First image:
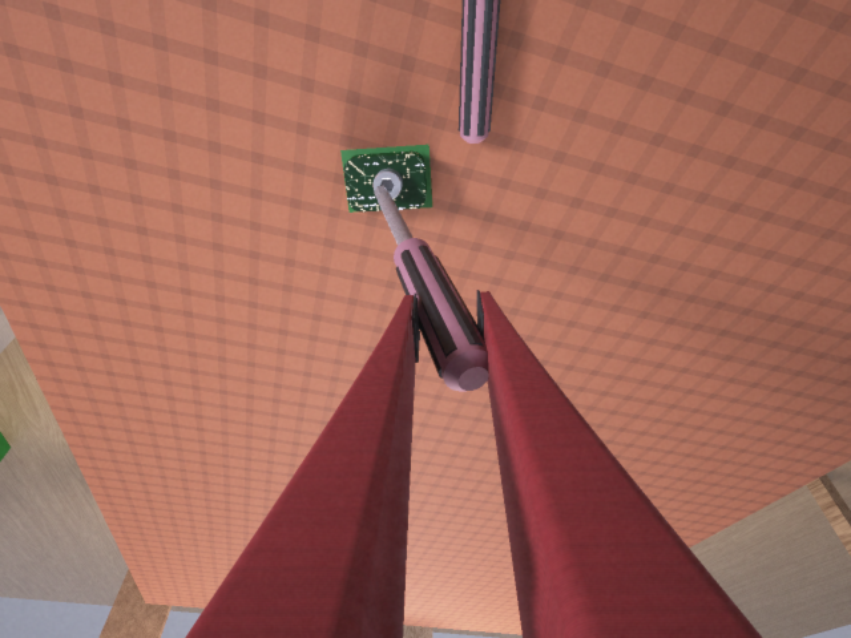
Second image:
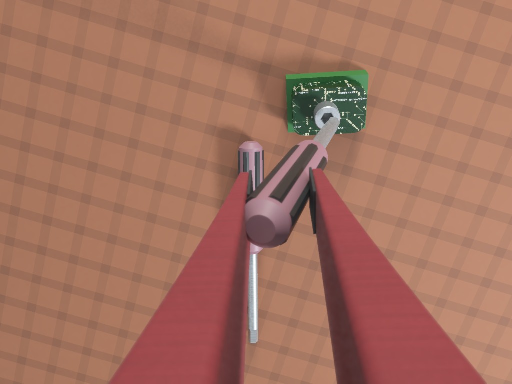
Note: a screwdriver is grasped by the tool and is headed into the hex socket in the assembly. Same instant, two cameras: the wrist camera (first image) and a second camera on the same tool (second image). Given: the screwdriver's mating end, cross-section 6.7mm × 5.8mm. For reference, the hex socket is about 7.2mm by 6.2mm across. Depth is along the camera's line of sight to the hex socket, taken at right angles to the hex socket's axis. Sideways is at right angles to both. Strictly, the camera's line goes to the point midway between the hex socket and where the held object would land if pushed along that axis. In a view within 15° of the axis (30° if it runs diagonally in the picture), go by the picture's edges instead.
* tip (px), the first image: (380, 191)
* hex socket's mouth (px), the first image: (387, 185)
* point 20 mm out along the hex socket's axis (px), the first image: (382, 194)
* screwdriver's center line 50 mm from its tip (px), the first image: (403, 236)
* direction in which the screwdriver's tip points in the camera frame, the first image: [-0.24, -0.57, 0.79]
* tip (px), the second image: (334, 122)
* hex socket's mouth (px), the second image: (327, 119)
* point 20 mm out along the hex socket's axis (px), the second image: (332, 133)
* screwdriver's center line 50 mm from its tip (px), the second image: (317, 147)
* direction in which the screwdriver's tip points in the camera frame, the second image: [0.30, -0.35, 0.89]
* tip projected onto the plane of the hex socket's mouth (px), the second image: (332, 117)
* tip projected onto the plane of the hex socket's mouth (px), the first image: (382, 188)
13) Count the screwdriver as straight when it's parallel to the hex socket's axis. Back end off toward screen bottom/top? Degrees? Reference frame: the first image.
Toward screen bottom, 9°
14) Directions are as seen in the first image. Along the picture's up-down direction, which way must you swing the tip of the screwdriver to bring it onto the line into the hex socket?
Downward
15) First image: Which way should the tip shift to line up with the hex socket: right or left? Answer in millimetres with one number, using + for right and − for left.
2
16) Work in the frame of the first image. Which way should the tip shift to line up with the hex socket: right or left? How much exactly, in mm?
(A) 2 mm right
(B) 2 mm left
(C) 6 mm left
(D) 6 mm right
A
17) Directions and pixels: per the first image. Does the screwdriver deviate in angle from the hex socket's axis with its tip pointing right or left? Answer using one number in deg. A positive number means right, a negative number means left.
-16
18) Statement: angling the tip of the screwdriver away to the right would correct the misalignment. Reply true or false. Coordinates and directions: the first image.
true
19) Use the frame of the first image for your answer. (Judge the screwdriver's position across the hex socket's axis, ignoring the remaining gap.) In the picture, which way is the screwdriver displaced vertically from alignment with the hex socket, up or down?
Down
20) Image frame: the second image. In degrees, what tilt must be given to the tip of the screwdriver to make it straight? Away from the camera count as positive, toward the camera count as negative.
-15°
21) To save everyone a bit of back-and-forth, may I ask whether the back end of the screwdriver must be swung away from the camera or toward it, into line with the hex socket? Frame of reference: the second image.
Away
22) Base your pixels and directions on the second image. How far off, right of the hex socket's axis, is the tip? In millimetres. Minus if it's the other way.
2
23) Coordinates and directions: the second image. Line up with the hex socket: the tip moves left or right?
left
